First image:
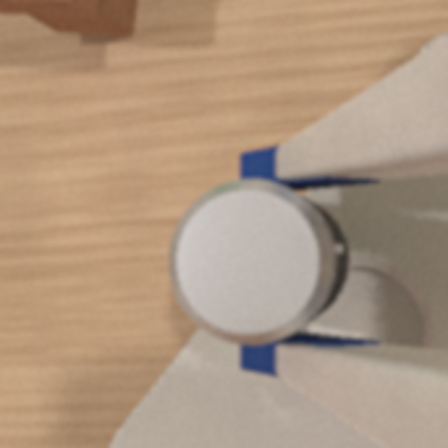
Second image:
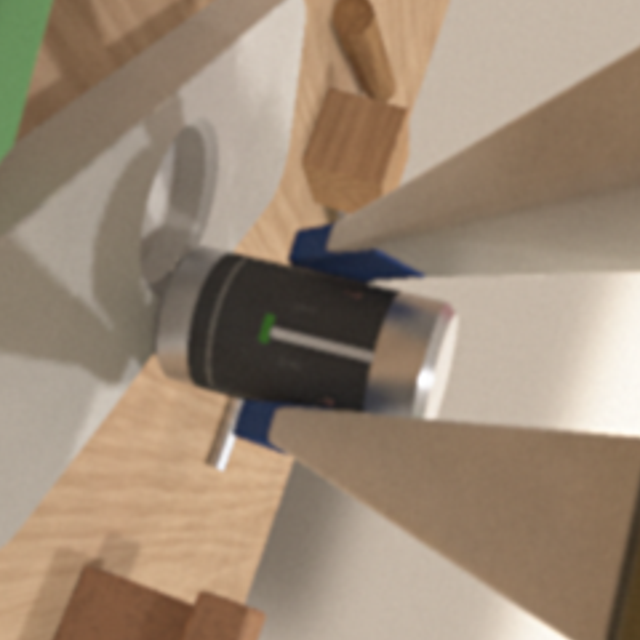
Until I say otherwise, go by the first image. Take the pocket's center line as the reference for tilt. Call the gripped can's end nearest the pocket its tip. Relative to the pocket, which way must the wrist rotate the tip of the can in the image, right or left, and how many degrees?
Right, 6 degrees

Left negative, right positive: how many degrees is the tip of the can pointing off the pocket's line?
-6°

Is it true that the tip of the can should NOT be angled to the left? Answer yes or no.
yes

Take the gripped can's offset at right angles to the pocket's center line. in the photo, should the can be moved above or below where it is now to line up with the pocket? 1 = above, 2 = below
2

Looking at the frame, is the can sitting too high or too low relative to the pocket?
Too high

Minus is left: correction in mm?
14.7 mm

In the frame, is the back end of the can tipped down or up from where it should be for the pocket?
down

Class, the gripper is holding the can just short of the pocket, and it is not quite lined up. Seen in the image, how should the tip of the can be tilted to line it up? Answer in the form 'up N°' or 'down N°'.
down 3°

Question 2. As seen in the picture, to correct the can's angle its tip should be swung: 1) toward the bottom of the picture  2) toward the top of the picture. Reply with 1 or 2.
1
